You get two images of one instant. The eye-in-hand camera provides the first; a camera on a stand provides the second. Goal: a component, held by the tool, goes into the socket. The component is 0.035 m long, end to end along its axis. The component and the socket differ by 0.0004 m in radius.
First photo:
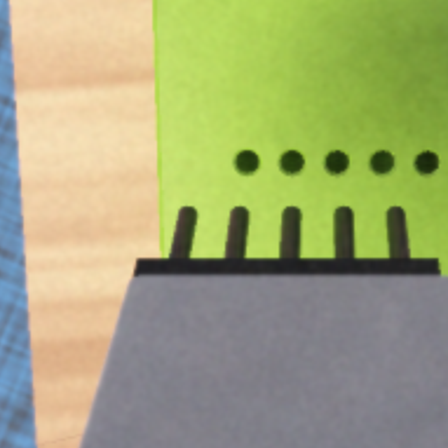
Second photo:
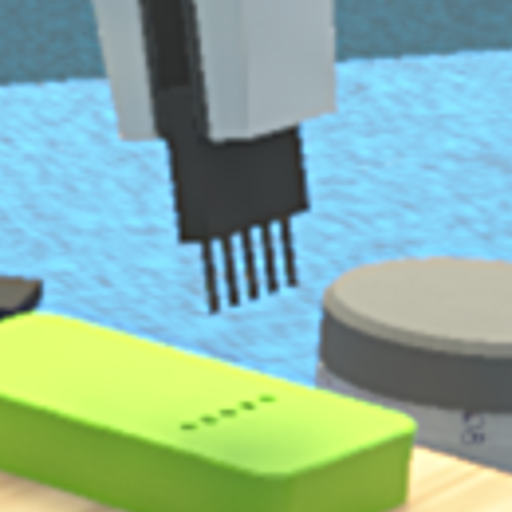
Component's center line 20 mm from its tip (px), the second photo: (238,172)
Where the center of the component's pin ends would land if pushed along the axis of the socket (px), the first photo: (297,162)
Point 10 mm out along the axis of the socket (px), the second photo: (233,351)
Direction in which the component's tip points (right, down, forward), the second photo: [0.14, 0.98, 0.16]
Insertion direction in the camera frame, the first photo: [0.01, -0.23, 0.97]
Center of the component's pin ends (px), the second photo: (254,299)
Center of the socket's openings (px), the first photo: (337,162)

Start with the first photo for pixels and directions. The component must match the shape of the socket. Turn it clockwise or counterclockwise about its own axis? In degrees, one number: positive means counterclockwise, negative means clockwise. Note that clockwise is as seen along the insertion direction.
-0.2
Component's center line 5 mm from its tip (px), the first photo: (290,243)
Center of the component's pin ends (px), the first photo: (291,214)
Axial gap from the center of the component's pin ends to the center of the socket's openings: 17 mm

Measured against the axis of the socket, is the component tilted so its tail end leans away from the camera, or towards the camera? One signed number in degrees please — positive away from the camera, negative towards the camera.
13.3

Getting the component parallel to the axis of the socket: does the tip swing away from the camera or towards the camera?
Away
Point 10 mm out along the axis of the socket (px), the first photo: (338,190)

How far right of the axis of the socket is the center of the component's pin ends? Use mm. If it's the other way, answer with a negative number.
-5
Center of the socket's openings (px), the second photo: (228,412)
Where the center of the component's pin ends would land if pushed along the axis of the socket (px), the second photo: (246,406)
